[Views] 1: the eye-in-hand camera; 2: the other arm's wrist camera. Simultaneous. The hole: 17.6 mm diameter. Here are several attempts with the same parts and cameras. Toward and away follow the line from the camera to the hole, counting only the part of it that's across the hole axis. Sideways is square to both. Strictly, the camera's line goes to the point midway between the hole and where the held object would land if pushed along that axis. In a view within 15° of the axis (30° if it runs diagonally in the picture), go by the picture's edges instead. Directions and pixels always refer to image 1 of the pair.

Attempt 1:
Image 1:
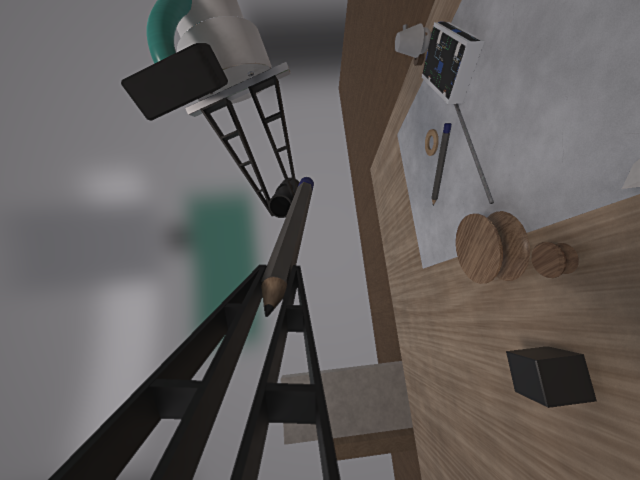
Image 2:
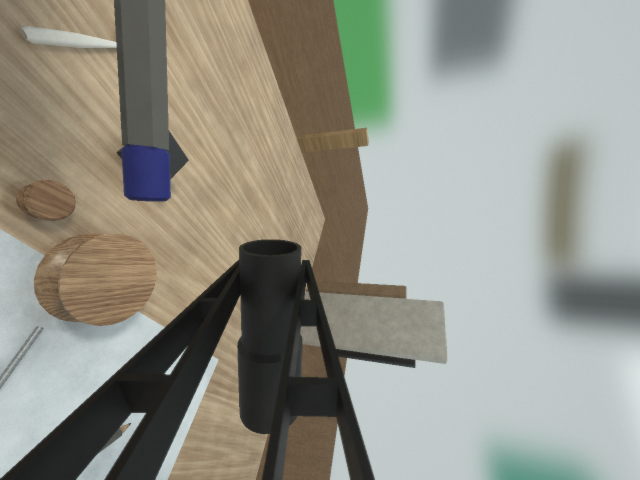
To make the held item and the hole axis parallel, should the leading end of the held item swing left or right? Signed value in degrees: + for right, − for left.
2
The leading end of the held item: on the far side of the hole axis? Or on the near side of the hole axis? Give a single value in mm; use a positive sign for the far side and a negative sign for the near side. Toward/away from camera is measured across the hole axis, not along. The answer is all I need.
-32

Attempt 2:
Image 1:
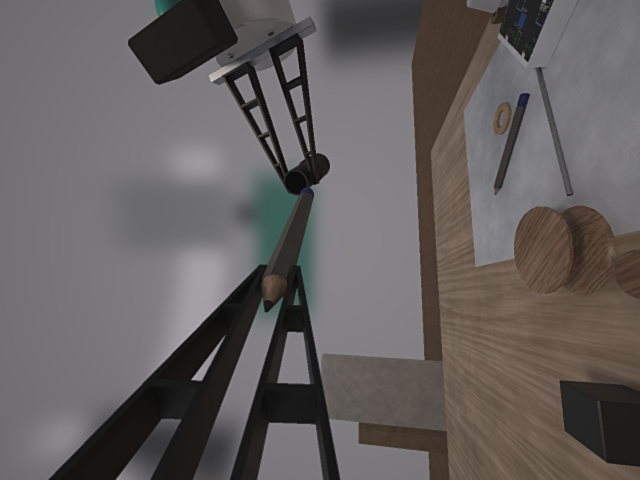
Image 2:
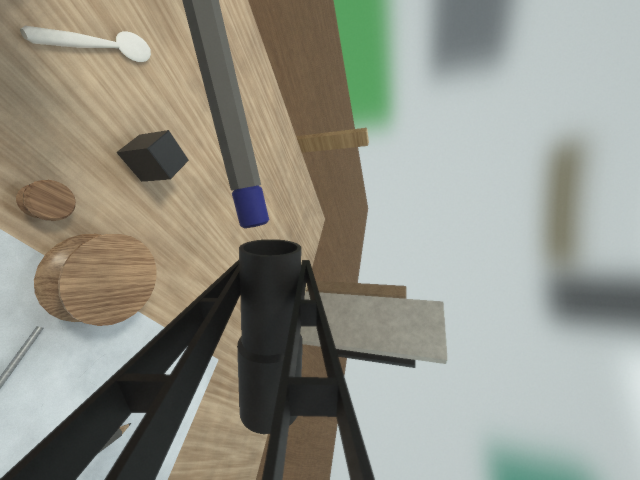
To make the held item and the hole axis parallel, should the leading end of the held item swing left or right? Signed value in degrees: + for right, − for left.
13
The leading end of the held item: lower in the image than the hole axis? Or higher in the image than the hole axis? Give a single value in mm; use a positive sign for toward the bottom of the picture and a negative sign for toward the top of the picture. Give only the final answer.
7
